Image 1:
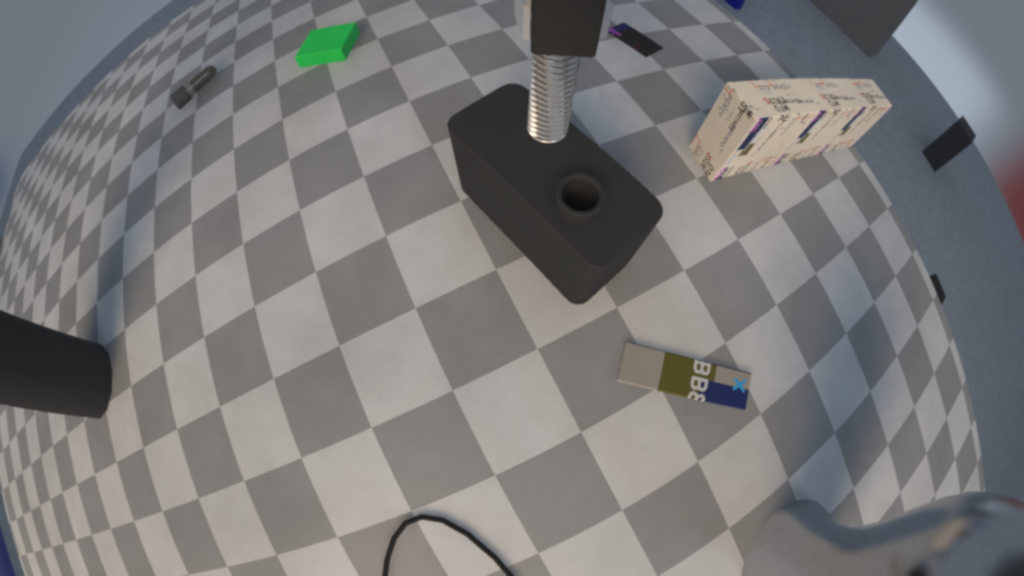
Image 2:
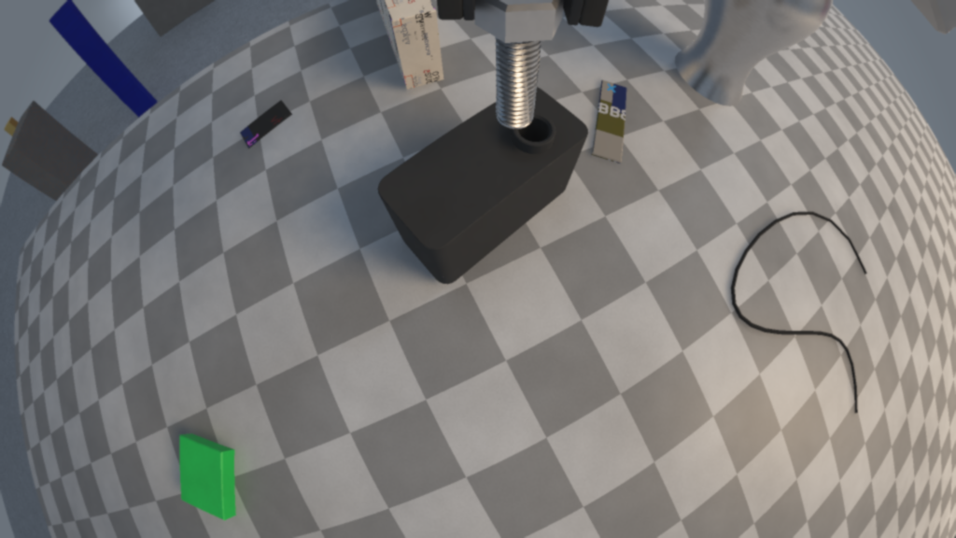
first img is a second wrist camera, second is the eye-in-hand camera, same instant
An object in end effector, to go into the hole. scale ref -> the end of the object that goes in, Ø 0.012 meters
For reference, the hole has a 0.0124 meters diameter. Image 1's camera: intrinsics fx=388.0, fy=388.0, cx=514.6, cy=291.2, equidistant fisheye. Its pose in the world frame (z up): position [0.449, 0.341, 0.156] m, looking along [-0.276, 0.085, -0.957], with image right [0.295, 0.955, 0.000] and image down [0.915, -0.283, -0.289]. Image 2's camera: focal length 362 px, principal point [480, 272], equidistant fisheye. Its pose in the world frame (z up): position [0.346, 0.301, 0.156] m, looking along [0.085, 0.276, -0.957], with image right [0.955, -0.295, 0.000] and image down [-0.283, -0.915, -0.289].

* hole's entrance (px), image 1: [580, 193]
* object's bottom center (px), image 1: [547, 129]
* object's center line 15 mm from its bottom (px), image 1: [551, 91]
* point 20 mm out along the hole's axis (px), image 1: [591, 157]
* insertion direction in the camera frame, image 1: [0.00, 0.29, 0.96]
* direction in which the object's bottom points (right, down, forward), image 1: [-0.01, 0.33, 0.95]
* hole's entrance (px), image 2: [534, 128]
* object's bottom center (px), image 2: [514, 116]
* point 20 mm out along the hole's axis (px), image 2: [541, 91]
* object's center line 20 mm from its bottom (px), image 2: [517, 68]
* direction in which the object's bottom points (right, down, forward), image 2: [0.04, 0.30, 0.95]
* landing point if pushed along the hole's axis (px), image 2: [510, 152]
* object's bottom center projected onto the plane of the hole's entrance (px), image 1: [542, 168]
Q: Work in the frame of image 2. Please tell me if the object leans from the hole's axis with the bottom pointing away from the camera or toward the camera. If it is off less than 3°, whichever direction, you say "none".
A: none
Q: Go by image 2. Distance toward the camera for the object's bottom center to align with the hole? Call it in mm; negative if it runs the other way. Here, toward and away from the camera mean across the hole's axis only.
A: -14
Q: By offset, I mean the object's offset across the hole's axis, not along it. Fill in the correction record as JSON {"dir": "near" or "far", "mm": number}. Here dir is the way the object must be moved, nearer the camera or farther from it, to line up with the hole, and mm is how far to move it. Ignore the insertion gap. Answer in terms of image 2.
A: {"dir": "far", "mm": 14}
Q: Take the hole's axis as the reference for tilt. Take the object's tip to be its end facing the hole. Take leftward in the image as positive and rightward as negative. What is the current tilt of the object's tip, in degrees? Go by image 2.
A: -2°
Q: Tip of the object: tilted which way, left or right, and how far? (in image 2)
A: 2° to the right
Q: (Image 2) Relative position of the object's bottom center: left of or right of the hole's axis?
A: left
